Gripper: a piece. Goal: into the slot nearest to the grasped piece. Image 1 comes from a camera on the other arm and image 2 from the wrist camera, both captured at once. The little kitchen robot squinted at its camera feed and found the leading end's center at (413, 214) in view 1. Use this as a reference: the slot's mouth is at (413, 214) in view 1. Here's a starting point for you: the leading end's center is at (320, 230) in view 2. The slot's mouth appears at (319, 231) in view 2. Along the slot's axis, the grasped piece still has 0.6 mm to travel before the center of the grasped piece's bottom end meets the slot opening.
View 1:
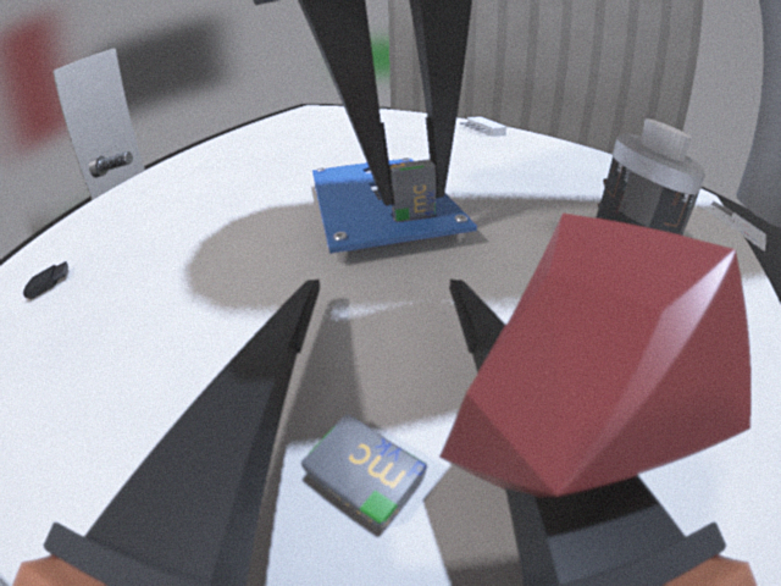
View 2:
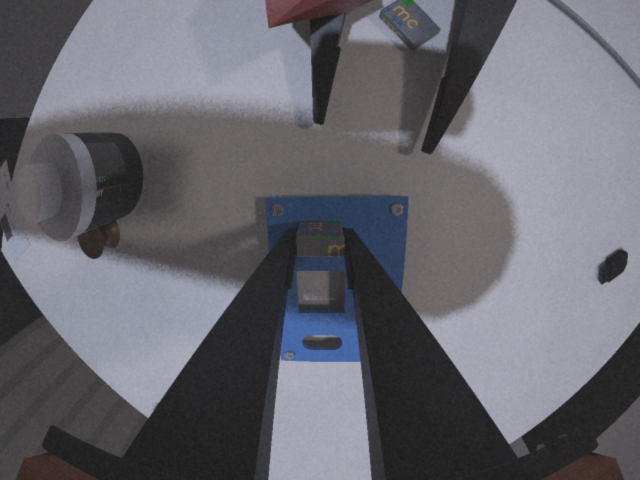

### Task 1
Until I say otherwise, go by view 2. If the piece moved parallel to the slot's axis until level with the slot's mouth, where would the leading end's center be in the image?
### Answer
(320, 229)

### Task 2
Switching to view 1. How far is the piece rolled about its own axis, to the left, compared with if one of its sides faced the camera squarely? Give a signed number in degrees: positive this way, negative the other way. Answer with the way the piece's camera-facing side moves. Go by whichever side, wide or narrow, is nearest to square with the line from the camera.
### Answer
-16

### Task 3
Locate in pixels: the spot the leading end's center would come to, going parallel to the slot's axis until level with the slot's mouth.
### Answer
(413, 215)

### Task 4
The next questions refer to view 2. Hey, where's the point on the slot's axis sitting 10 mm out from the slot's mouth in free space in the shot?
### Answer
(318, 238)

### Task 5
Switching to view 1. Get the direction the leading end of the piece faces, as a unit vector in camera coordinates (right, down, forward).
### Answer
[0.08, 0.74, 0.67]

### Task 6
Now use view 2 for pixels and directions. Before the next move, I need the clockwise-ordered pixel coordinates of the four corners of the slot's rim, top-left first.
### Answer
(297, 221), (341, 220), (341, 241), (298, 242)

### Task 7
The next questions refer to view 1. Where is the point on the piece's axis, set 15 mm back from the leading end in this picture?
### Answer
(412, 183)

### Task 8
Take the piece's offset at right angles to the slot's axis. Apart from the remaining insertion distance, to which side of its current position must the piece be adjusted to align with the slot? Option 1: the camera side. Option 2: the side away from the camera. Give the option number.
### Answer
2

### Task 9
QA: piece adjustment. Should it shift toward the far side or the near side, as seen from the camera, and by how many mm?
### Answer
Far side, 0.9 mm

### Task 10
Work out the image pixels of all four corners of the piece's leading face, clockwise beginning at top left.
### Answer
(393, 214), (429, 208), (434, 215), (397, 221)

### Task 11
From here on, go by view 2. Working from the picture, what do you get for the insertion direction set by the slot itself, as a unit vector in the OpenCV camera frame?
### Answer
[0.05, -0.29, 0.95]

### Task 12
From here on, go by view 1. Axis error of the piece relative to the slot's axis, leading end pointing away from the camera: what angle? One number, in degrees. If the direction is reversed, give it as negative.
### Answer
1

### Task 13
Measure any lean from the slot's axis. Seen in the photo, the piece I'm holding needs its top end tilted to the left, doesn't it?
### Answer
No

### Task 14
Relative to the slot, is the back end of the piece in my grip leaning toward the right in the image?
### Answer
No

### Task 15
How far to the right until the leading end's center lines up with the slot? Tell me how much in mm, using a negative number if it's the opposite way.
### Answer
0.0

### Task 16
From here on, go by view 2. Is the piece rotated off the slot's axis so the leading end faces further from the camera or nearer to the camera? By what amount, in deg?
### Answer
Further, 1°

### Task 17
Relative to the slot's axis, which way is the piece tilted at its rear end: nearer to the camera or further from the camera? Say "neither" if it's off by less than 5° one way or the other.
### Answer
neither
